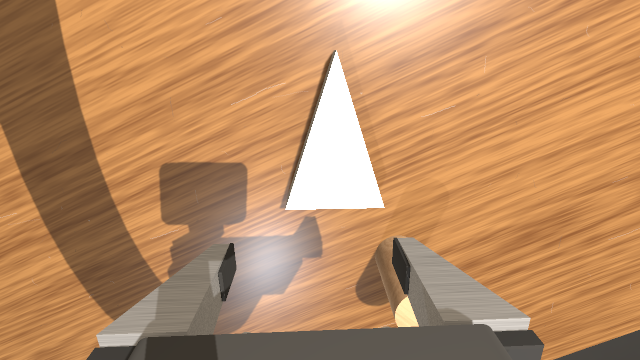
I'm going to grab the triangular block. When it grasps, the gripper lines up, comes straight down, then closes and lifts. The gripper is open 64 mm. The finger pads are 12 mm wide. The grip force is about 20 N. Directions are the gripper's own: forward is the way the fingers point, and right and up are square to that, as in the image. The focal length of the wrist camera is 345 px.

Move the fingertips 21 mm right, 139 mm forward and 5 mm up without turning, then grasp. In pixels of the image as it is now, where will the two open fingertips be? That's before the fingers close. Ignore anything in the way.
[296, 151] and [378, 149]

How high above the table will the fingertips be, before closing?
10 mm

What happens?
It's held firmly, and lifts cleanly.

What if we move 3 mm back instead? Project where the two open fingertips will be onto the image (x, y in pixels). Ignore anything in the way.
[233, 260] and [394, 254]

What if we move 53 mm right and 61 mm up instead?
[371, 98] and [551, 94]
